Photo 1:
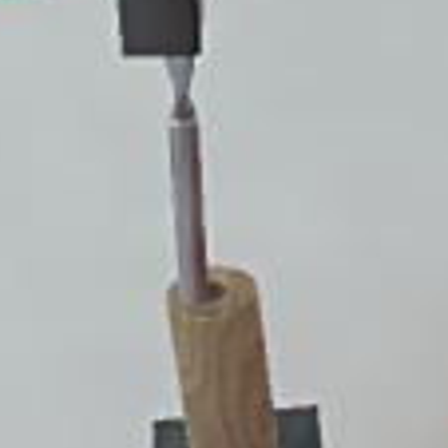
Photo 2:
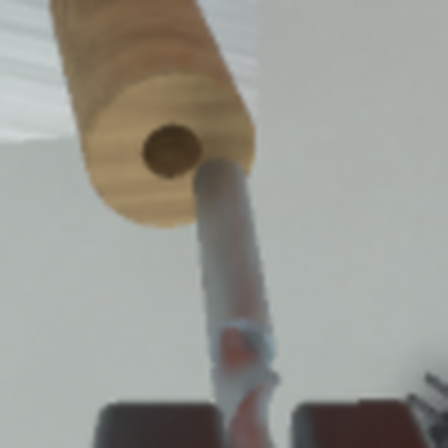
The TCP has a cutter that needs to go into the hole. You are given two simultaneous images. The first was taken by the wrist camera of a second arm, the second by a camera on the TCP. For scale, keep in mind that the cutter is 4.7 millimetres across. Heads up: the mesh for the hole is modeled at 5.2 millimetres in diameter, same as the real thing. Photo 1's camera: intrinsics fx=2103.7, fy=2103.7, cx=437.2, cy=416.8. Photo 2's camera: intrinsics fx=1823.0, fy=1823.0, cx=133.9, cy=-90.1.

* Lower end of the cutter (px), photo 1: (194, 300)
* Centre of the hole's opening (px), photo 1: (211, 291)
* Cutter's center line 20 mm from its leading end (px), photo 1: (187, 185)
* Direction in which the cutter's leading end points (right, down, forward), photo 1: [0.00, 0.85, 0.52]
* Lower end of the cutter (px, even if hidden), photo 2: (219, 181)
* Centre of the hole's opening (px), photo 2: (171, 151)
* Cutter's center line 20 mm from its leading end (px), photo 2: (233, 281)
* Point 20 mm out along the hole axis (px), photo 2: (209, 261)
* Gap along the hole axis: 0.0014 m
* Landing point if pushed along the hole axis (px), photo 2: (217, 174)
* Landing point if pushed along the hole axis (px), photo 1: (195, 307)
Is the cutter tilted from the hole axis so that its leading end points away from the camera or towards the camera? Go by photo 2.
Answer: Away
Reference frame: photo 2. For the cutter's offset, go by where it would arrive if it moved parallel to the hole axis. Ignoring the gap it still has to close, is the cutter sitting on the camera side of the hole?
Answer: No
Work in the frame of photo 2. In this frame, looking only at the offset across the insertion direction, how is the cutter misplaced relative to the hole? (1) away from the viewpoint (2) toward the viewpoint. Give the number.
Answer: 1
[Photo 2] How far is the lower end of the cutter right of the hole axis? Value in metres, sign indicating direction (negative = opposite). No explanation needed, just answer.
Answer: 0.0030
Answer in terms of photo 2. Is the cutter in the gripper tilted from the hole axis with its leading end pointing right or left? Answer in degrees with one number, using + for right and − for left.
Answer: 5
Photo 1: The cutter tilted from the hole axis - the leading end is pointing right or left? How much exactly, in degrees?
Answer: 4° left
